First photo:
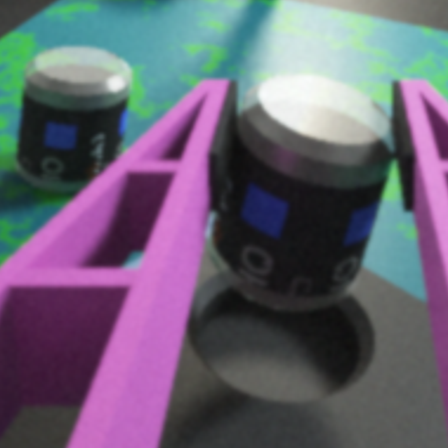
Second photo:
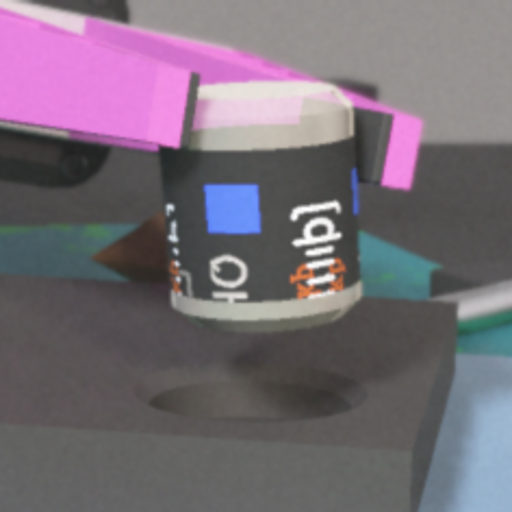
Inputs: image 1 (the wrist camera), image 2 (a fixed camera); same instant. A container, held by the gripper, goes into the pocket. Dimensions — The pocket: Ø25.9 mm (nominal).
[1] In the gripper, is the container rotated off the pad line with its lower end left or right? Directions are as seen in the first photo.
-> Left

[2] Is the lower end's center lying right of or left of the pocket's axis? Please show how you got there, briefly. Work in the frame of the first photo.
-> Lower end at [280, 264], pocket at [281, 323]
Gap along the axis ≈ 10.0 mm
Pushed straight in, it lands at [269, 319]
Its miss has a component of 12.3 px left
Scale that way ≈ 6.38 px/mm
Offset = 12.3 / 6.38 = 1.9 mm
So: Left

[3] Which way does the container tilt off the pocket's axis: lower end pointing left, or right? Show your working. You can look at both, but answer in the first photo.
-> Lower end at [280, 264]
20 mm back along its center line: [312, 150]
If it were straight, that would be at [302, 147]
The difference has a component of 10.6 px right
At about 6.72 px/mm, that's 10.6 / 6.72 = 1.6 mm
Its top leans asin(1.6 / 20) = 5° that way, so its lower end points left
So: Left
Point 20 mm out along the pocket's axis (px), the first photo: [303, 211]
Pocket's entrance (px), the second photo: [251, 390]
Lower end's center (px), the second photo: [268, 313]
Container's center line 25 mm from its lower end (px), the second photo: [255, 109]
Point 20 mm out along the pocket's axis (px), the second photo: [253, 233]
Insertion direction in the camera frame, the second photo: [-0.05, 0.95, 0.32]
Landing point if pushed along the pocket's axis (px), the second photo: [266, 390]
